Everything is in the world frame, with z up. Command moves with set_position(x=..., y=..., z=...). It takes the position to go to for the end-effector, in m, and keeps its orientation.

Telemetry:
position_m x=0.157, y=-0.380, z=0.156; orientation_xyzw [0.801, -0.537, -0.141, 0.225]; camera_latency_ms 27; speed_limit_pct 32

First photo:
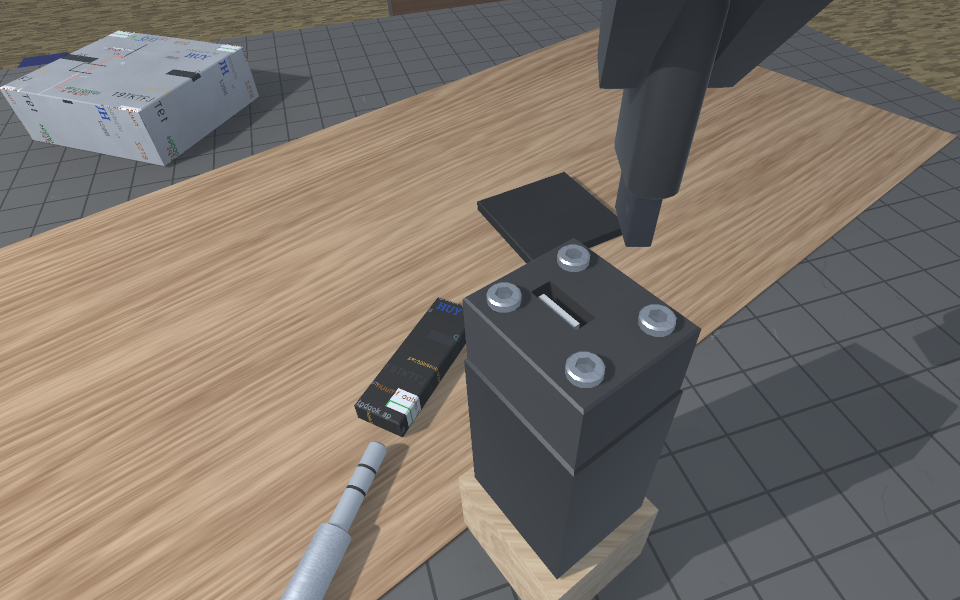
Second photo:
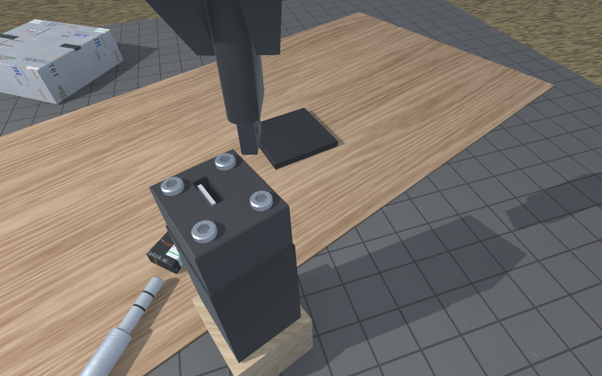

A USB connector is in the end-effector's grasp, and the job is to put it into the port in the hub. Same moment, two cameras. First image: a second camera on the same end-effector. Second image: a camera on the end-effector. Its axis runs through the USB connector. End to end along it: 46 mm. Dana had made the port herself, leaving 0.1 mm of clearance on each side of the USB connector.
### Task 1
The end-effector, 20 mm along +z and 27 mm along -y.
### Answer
set_position(x=0.157, y=-0.407, z=0.176)
